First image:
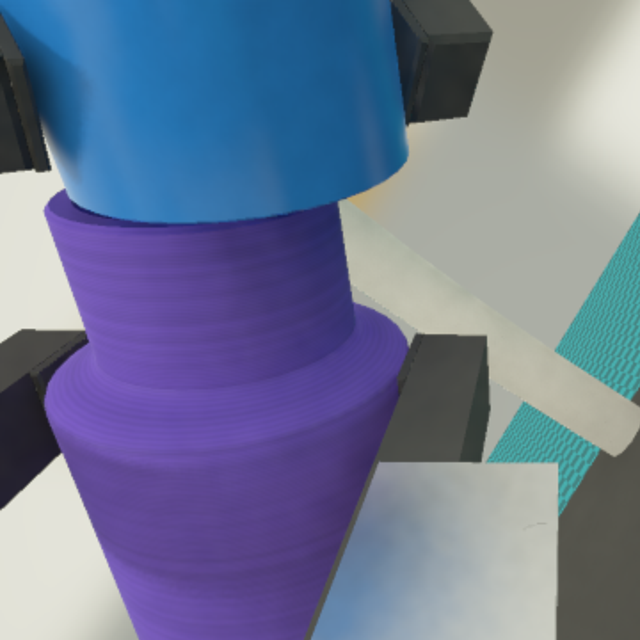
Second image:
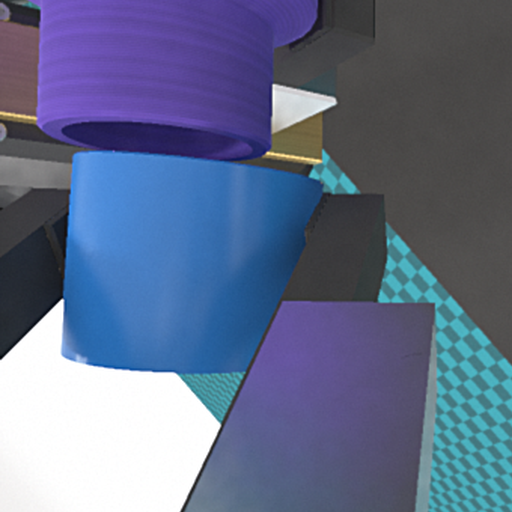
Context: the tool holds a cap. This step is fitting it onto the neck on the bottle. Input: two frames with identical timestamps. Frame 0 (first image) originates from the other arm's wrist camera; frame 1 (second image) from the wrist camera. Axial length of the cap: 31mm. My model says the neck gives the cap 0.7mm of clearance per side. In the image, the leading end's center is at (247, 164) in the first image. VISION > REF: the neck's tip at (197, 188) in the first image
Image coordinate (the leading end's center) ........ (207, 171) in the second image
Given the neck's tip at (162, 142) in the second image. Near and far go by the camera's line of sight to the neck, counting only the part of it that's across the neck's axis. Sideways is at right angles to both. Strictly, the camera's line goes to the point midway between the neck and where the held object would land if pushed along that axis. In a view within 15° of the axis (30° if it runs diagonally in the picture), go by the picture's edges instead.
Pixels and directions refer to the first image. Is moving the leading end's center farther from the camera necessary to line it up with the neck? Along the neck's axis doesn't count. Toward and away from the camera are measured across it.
yes
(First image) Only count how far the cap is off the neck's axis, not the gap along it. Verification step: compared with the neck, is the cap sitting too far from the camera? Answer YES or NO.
NO
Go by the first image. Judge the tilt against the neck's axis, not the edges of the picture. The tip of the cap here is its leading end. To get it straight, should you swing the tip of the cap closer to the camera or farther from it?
closer
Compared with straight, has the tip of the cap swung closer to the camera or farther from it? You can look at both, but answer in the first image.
farther
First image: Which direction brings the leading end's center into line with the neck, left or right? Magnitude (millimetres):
6.3 mm left
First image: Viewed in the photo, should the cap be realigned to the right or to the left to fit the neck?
Left
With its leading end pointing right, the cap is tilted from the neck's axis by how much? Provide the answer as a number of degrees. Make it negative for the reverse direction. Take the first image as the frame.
+2.9
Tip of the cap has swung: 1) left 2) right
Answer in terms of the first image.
2
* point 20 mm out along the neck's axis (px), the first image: (152, 5)
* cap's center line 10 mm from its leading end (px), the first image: (225, 74)
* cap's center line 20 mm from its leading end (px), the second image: (198, 288)
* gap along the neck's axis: 3.4 mm
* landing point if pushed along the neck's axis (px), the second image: (208, 151)
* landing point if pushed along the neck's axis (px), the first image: (253, 192)
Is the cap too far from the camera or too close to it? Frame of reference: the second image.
Too far from the camera, by 3.5 mm.
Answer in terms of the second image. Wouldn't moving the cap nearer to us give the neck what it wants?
Yes
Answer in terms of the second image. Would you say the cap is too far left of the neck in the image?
No
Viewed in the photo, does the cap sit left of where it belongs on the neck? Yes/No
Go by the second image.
No
